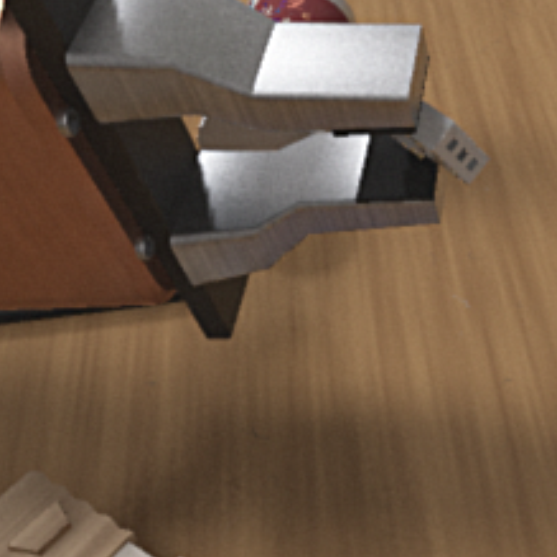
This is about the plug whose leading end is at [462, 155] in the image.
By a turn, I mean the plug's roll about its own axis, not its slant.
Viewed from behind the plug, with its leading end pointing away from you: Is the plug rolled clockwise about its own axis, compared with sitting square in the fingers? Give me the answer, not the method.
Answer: Yes

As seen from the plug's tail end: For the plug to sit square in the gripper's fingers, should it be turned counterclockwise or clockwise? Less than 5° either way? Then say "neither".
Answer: Counterclockwise
